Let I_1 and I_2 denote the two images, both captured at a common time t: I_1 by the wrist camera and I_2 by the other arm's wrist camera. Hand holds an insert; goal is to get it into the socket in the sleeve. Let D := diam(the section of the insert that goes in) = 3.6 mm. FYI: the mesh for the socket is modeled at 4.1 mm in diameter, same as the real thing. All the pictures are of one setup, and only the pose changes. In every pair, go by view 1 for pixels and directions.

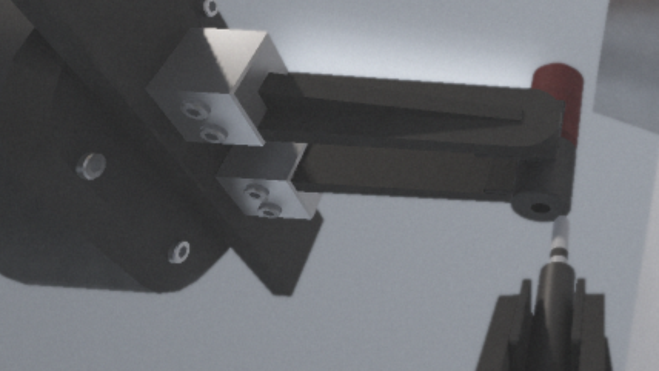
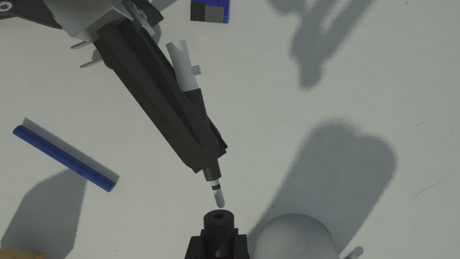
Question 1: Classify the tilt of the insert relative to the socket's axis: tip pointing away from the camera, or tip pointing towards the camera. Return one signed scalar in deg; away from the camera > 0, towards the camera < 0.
13

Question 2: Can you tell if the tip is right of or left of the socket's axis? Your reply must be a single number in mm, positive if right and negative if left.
5

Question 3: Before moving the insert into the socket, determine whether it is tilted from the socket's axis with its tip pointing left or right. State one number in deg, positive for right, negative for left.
-1

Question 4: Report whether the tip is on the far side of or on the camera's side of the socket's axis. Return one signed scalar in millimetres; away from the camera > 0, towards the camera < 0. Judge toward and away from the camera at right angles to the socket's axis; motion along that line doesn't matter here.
0

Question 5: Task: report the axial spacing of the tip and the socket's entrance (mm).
2 mm

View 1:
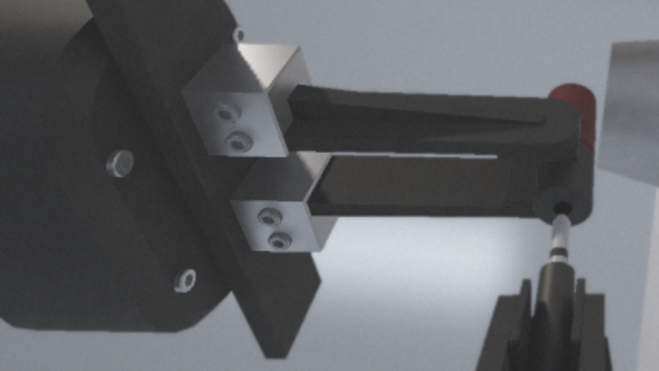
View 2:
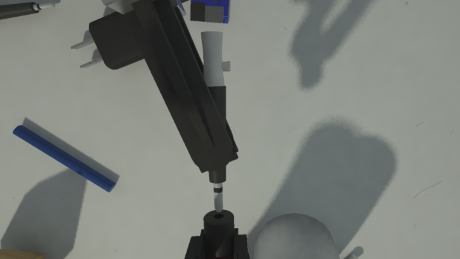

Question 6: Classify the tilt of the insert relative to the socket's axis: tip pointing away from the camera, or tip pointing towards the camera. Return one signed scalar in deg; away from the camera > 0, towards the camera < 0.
0

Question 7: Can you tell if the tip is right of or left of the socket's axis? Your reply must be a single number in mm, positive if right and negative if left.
0

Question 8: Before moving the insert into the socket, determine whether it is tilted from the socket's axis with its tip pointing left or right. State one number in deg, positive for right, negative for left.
0

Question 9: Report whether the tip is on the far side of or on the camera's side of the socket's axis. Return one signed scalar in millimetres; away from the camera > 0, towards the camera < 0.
0

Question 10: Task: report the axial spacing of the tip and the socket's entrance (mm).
2 mm
